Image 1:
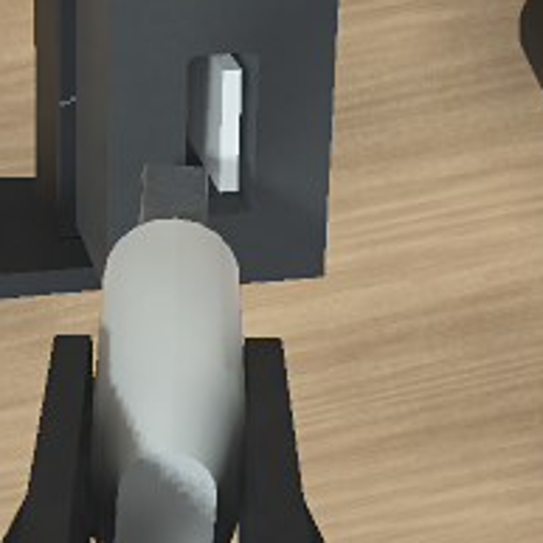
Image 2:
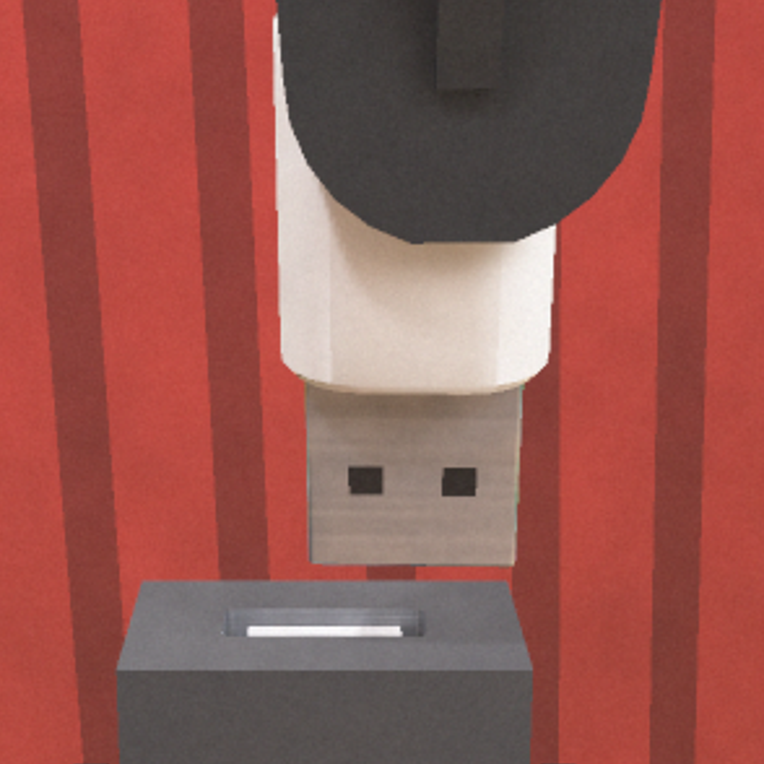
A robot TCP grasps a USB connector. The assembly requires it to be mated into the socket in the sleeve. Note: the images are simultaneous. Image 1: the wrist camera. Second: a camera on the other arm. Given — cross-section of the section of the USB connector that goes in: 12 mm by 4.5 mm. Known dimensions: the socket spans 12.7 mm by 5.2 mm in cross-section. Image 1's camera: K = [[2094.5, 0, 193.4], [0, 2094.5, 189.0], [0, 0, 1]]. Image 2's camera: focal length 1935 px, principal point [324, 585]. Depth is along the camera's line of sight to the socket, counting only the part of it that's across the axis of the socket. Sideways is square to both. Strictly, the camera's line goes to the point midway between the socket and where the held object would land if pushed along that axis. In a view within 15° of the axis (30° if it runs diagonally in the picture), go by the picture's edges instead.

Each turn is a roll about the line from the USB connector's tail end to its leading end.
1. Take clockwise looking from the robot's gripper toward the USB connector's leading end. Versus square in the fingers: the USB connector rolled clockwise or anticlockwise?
clockwise
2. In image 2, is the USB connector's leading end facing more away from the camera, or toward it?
away
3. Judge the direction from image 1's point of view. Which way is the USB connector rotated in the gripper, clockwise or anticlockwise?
clockwise
